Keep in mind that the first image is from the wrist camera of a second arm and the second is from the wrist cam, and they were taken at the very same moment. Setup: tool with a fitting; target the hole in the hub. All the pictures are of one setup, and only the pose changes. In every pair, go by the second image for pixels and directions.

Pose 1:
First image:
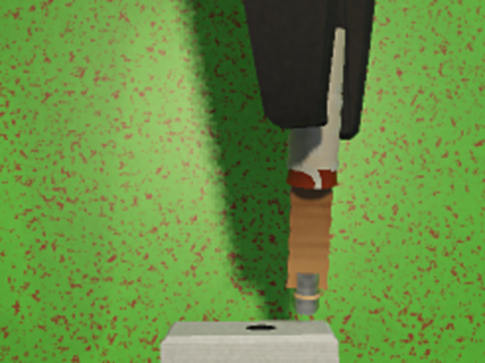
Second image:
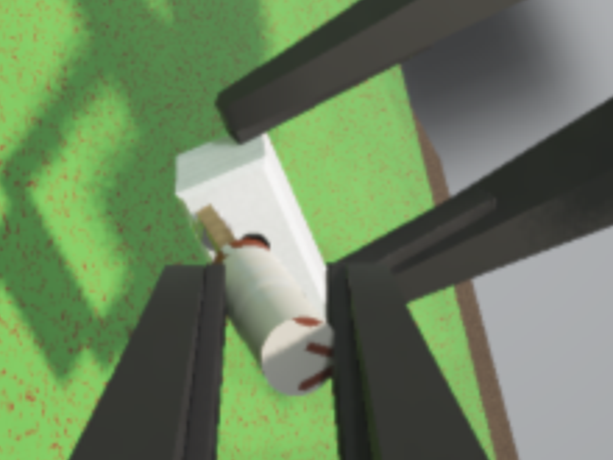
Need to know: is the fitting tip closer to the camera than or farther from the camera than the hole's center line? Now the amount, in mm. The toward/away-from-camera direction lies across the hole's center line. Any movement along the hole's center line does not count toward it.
closer, 6.2 mm

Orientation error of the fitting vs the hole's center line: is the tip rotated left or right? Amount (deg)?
left, 12°
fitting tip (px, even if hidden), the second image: (206, 219)
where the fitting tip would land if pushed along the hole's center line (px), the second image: (206, 214)
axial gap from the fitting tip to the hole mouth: 2.1 mm

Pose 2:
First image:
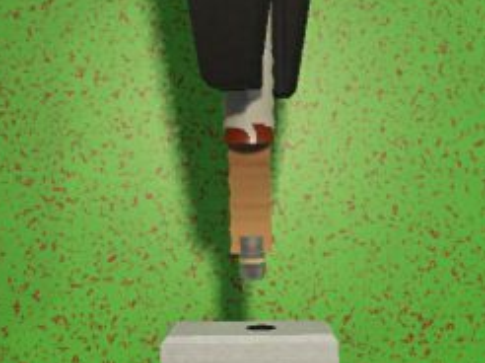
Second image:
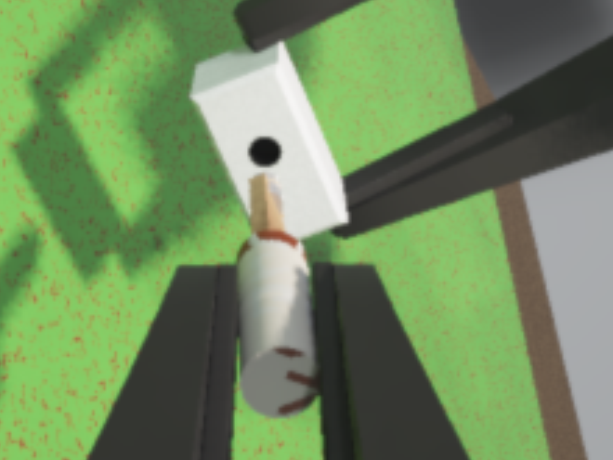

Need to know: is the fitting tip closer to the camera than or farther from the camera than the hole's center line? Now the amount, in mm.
farther, 1.5 mm

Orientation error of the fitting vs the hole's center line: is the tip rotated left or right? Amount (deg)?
left, 2°
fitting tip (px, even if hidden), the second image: (264, 183)
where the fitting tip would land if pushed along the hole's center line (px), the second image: (265, 161)
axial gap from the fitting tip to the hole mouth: 8.4 mm
